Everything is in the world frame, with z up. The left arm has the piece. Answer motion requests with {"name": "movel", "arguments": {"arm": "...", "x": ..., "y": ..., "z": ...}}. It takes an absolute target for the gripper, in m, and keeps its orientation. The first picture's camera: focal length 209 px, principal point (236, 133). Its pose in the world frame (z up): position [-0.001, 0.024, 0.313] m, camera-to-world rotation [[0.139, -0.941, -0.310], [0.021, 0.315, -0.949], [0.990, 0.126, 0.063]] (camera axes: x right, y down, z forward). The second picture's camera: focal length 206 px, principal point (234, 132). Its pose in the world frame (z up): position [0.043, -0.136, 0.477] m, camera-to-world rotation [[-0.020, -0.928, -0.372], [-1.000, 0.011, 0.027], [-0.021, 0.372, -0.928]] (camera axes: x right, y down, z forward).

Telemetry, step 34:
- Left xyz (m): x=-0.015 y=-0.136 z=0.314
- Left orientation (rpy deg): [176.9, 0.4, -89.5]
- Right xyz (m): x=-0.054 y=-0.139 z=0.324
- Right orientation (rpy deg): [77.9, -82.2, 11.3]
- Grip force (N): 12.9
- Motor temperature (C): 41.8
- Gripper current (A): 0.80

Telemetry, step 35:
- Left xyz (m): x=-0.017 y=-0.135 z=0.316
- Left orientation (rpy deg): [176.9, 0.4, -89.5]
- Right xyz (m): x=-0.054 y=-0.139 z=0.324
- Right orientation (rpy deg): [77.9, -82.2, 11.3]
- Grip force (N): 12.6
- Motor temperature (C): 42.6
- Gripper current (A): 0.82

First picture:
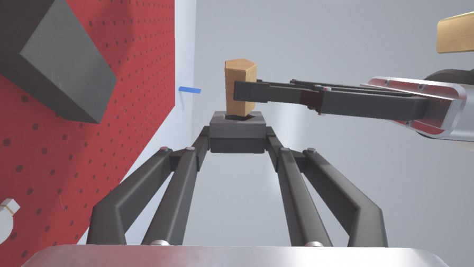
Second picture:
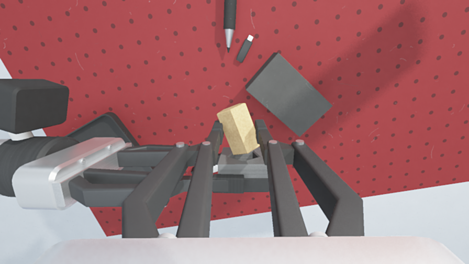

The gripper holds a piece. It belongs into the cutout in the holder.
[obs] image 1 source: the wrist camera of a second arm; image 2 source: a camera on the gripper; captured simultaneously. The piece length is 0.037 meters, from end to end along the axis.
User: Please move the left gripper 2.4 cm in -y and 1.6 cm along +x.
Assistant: {"name": "movel", "arguments": {"arm": "left", "x": -0.001, "y": -0.159, "z": 0.316}}
